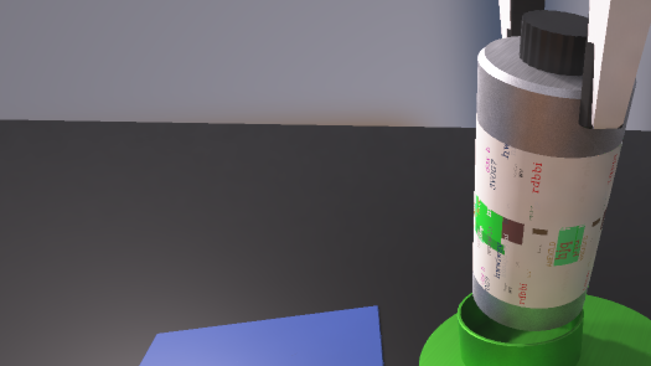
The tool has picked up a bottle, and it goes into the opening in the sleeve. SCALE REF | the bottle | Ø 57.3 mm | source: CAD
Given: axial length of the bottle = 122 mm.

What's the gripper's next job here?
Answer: Tilt the bottle's top 5° left and 12° farther from the camera, pivoting on its lower end. Shift the bottle 4 mm left and 5 mm closer to the camera. Then slide it straight in.
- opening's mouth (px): (521, 309)
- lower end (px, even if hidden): (528, 293)
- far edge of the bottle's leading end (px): (529, 262)
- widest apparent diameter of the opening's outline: 120 px
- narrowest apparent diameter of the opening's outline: 62 px
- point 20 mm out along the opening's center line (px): (520, 274)
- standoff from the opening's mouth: 6 mm
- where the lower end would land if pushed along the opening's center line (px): (528, 304)
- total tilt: 13°
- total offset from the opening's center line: 7 mm
